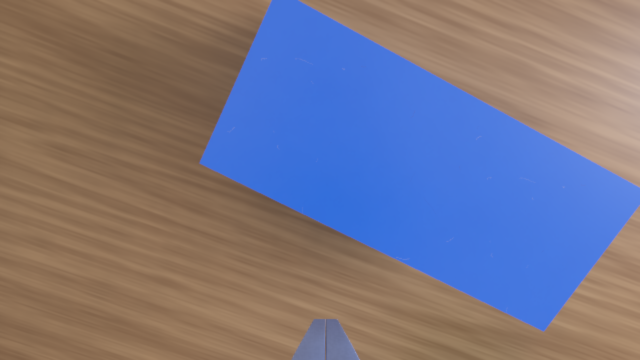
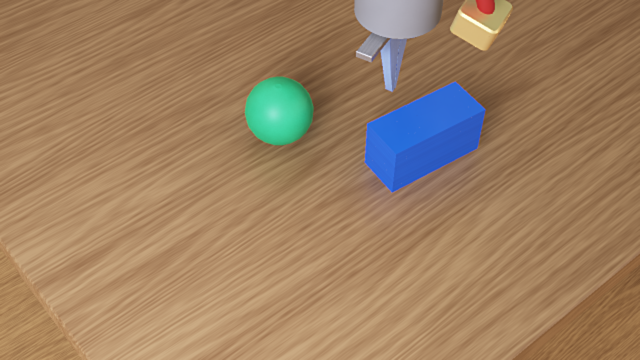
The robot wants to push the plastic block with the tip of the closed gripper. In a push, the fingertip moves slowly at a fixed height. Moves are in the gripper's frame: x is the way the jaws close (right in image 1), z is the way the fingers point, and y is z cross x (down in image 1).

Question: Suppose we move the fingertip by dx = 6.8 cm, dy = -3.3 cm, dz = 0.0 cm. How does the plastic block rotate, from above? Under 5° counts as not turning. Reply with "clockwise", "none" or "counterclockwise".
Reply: counterclockwise
